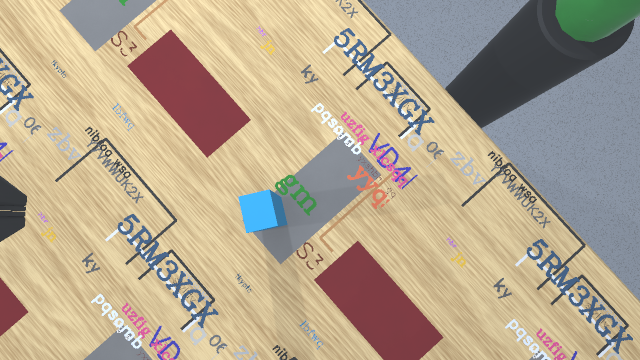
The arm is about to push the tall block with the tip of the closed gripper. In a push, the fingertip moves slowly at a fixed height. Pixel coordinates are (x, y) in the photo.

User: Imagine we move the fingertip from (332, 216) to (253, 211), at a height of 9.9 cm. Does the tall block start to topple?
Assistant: Yes
